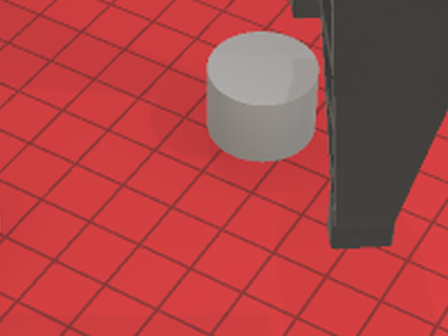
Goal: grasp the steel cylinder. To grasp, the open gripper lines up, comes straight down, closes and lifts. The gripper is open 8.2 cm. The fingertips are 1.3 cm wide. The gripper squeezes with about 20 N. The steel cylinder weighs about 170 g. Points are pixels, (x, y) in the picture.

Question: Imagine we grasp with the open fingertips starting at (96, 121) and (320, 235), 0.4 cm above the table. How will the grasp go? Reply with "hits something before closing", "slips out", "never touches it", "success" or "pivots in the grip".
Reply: never touches it
